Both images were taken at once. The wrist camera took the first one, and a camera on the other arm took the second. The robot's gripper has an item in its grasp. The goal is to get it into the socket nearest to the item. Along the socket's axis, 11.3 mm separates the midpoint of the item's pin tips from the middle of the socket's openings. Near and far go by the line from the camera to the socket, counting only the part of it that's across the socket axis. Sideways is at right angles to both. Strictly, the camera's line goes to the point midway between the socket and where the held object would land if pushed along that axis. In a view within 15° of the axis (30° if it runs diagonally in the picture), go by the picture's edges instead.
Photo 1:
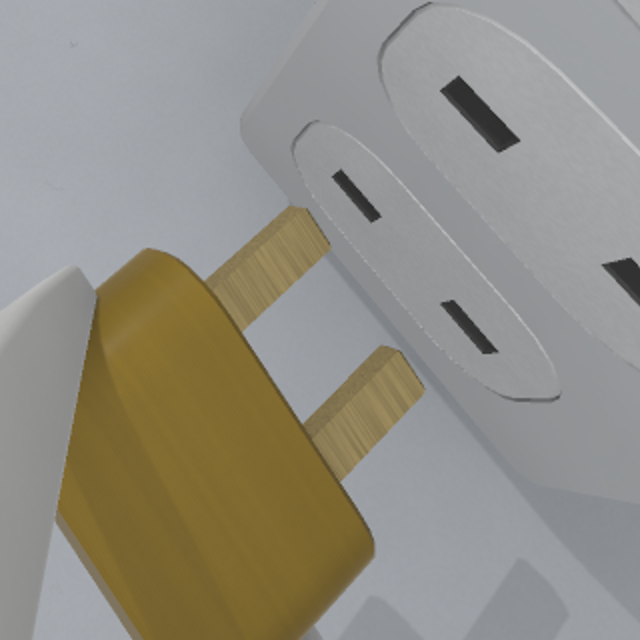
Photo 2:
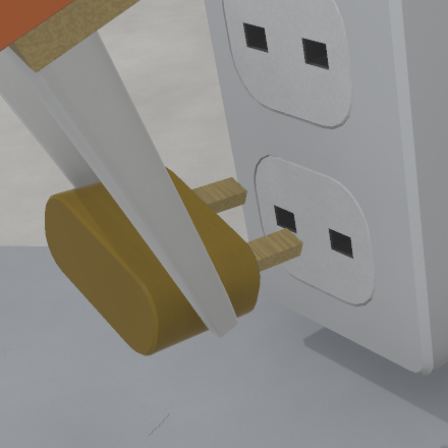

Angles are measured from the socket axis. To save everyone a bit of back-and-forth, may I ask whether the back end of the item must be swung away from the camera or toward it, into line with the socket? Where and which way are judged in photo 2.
Away

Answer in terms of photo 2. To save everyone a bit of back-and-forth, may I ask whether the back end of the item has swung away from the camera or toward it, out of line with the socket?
Toward

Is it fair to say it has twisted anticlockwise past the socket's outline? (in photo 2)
No

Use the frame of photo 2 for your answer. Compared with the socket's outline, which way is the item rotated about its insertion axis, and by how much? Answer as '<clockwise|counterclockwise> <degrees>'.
clockwise 20

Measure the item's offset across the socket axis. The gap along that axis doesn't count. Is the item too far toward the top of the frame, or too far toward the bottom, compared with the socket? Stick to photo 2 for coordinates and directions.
Too far toward the top

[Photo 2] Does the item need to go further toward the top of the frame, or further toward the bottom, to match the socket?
Further toward the bottom

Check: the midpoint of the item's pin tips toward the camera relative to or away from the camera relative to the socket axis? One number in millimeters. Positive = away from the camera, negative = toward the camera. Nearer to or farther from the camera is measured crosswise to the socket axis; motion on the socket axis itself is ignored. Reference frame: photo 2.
-2.7

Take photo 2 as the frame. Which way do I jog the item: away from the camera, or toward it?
away
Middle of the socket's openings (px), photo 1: (410, 260)
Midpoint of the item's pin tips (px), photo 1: (358, 295)
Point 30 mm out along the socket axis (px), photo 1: (251, 406)
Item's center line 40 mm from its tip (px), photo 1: (126, 520)
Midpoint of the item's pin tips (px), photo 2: (267, 215)
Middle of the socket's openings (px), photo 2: (312, 231)
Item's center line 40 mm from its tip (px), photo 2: (121, 266)
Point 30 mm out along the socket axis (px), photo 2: (215, 279)
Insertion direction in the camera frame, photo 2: [0.68, -0.41, 0.61]
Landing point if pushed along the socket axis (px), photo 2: (302, 198)
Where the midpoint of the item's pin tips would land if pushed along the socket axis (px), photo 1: (419, 239)
